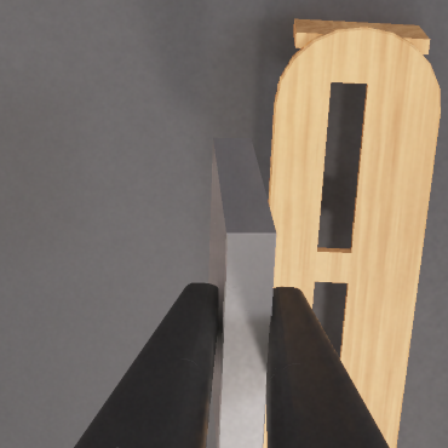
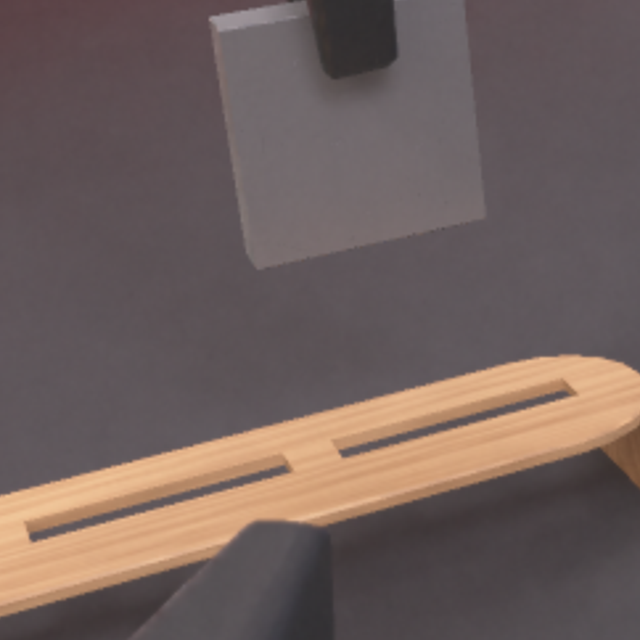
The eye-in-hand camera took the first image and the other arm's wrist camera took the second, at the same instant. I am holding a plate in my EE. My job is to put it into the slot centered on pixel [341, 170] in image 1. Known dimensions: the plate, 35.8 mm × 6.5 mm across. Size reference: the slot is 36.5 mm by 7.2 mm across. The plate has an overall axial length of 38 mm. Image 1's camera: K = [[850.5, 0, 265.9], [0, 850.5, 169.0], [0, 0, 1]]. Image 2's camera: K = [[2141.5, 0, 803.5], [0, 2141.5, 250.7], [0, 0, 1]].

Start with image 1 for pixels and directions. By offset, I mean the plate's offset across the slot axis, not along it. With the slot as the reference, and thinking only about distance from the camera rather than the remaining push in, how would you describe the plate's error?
Further from the camera than the target

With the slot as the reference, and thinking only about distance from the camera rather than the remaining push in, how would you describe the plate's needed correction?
Closer to the camera

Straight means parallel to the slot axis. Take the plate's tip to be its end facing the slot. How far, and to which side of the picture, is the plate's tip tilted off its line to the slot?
6° to the left

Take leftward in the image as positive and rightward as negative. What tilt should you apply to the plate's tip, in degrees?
-6°

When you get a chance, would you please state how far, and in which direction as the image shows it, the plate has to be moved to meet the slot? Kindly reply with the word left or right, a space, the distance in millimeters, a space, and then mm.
right 22.0 mm

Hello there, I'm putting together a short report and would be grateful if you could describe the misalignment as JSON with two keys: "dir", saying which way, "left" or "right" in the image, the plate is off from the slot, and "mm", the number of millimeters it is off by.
{"dir": "left", "mm": 22.0}

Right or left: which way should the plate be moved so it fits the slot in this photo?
right
